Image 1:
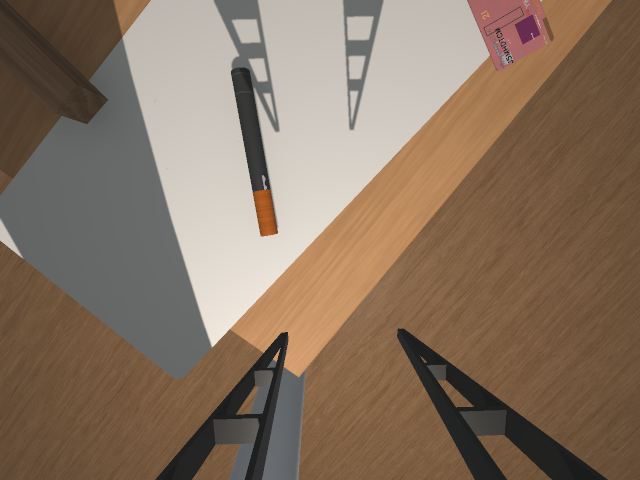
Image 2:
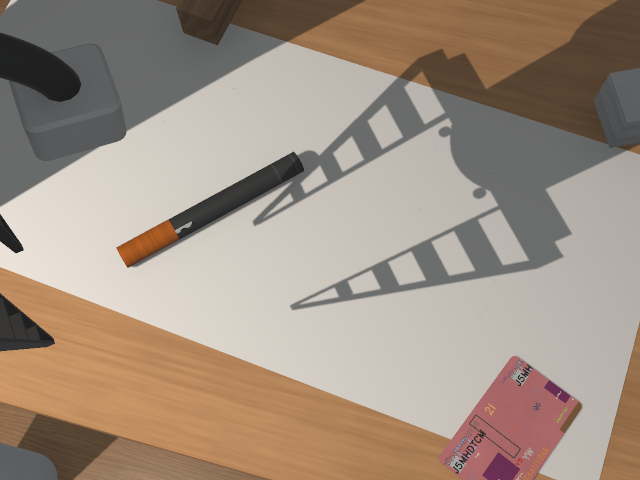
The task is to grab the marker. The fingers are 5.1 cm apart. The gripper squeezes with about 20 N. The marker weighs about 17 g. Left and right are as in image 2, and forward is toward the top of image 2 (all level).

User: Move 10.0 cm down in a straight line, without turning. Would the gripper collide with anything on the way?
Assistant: No
